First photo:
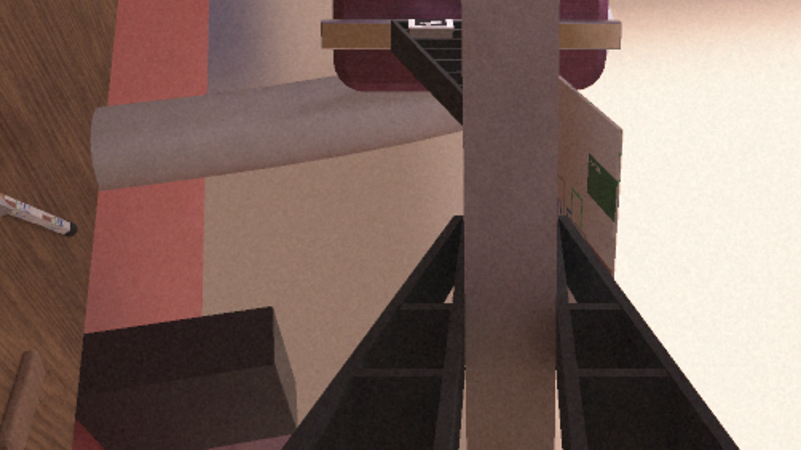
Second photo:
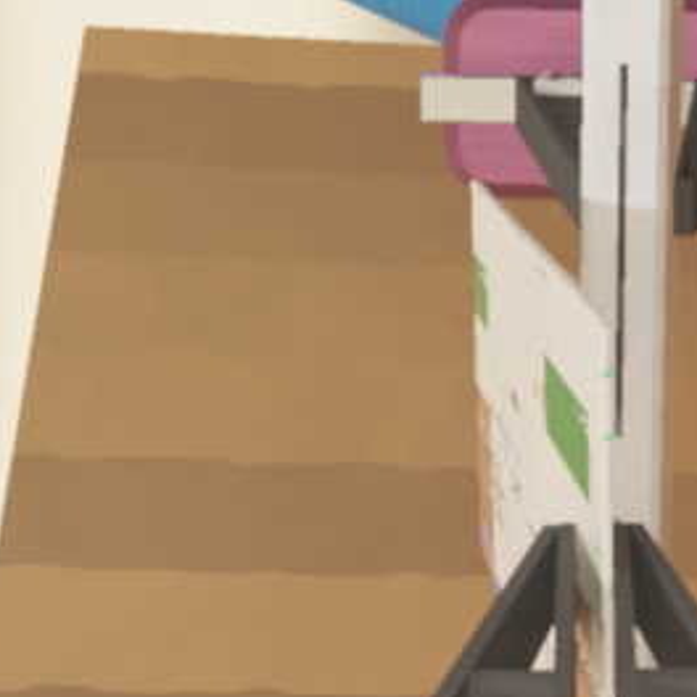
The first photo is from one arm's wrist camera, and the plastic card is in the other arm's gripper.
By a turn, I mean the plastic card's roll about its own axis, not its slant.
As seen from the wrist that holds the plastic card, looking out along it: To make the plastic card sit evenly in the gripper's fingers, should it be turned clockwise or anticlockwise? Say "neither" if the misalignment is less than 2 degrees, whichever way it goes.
neither
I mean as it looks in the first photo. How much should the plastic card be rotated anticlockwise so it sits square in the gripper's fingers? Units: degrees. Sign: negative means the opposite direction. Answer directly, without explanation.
0.1
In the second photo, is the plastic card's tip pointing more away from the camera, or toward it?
away
